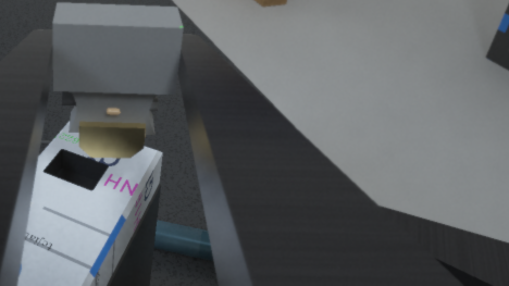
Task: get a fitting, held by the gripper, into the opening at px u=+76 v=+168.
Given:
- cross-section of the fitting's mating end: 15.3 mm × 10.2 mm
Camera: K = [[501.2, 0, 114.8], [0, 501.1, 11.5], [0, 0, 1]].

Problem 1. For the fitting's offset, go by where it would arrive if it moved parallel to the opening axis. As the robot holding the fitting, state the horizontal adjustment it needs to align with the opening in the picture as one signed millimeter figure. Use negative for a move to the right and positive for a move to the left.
+9 mm

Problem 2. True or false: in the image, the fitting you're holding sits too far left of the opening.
False

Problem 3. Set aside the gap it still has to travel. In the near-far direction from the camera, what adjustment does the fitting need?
Move it farther from the camera.

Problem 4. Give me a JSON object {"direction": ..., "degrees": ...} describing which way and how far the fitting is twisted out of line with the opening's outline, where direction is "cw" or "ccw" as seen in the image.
{"direction": "ccw", "degrees": 25.3}

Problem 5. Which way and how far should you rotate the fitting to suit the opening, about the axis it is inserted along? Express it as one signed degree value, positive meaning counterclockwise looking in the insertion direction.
-25.3°
